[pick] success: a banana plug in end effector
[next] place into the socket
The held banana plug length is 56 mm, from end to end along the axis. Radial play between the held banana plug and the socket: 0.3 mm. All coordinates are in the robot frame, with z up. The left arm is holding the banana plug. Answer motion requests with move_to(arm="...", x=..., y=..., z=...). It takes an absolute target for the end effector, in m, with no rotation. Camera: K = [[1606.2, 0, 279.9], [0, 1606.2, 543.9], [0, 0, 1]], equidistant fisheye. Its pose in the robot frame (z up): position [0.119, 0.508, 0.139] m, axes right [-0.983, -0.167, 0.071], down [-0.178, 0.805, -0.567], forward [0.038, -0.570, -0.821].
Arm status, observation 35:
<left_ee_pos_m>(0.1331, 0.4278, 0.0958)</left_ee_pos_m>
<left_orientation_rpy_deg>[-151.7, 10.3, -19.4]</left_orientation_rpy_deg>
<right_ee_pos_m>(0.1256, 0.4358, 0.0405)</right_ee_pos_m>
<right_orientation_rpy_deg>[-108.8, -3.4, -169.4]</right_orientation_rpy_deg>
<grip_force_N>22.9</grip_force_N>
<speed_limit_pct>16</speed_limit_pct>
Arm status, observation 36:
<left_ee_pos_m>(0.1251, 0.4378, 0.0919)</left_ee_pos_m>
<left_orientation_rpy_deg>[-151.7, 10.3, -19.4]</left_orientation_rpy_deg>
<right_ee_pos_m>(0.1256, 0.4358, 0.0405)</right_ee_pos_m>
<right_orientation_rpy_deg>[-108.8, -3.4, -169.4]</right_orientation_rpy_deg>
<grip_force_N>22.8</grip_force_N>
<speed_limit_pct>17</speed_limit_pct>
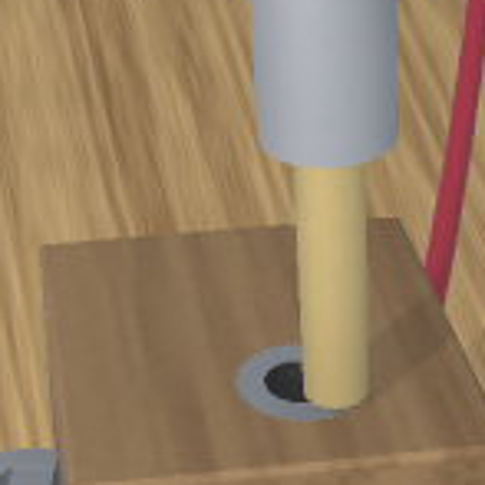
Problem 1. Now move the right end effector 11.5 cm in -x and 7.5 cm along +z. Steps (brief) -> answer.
Now at (0.1256, 0.4358, 0.0405)
Move by (-0.1150, 0.0000, 0.0750)
x: 0.1256 - 0.1150 = 0.0106
y: 0.4358 + 0.0000 = 0.4358
z: 0.0405 + 0.0750 = 0.1155
So: move_to(arm="right", x=0.0106, y=0.4358, z=0.1155)
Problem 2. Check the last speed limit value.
17%
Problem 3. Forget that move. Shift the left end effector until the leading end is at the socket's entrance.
move_to(arm="left", x=0.1275, y=0.4365, z=0.0911)
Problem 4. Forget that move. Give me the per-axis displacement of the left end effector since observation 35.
(-0.0080, 0.0100, -0.0039)
